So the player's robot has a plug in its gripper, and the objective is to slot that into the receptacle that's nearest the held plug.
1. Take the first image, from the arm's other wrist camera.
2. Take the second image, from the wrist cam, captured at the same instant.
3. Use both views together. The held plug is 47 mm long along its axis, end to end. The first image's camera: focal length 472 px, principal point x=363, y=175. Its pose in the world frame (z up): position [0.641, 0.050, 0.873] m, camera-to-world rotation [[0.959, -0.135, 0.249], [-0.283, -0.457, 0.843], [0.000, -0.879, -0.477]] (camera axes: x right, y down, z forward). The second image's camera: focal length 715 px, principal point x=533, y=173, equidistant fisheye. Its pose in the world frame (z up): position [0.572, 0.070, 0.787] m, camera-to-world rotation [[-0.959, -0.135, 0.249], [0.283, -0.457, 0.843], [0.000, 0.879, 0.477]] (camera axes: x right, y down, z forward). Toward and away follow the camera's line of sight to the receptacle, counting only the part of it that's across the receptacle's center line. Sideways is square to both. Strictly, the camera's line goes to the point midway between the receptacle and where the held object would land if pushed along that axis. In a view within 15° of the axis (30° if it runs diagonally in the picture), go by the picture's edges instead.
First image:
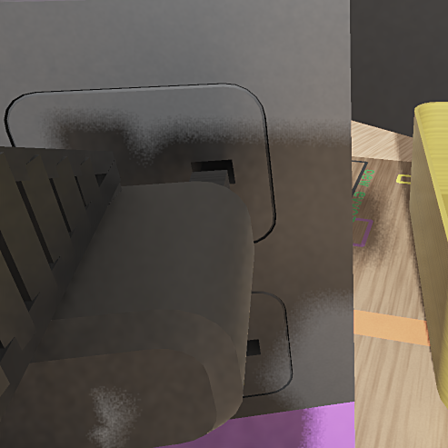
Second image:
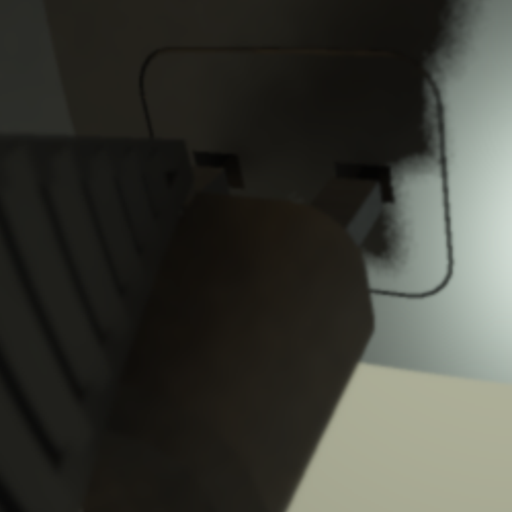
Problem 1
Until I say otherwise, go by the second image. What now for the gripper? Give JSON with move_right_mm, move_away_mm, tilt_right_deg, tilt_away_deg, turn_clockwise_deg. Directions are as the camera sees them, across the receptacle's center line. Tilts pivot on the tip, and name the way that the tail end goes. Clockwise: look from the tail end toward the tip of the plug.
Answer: {"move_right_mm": 0.0, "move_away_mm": 0.0, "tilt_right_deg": 0, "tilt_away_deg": 0, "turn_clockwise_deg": 0}

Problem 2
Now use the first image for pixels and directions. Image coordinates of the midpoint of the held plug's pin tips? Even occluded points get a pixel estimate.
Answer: x=150, y=183

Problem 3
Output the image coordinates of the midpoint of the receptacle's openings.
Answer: x=153, y=177

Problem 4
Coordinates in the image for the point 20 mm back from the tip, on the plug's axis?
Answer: x=118, y=248

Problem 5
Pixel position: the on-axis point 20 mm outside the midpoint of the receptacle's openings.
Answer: x=123, y=239

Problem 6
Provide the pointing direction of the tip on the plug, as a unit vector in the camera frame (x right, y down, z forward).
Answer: [-0.15, -0.47, 0.87]

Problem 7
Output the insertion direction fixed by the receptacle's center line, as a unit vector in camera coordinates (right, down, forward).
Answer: [-0.16, -0.47, 0.87]

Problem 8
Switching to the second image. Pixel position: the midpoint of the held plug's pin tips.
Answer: x=279, y=184

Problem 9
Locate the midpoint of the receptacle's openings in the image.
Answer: x=287, y=176

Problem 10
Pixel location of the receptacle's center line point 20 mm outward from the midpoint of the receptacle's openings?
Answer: x=210, y=263

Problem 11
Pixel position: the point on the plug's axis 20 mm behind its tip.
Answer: x=201, y=275

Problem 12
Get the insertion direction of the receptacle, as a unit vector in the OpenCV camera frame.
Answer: [0.16, -0.47, 0.87]

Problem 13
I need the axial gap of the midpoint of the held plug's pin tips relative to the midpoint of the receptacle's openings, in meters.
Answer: 0.002

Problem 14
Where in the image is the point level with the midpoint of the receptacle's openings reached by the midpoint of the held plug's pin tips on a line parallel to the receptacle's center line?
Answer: x=287, y=176

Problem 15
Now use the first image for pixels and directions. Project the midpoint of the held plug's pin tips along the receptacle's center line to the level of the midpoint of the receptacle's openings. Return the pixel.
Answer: x=153, y=177
